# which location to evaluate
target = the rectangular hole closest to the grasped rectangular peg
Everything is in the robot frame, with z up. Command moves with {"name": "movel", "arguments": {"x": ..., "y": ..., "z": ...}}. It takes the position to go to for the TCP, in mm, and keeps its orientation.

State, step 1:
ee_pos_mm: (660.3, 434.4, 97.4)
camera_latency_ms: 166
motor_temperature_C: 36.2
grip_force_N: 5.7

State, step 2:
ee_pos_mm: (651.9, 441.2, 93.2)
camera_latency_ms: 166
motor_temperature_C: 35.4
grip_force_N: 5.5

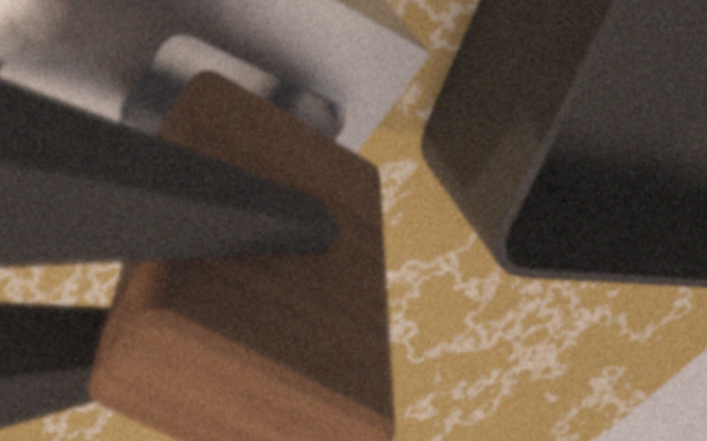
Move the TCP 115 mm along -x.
{"name": "movel", "arguments": {"x": 536.9, "y": 441.2, "z": 93.2}}
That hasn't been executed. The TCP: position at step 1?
(660.3, 434.4, 97.4)
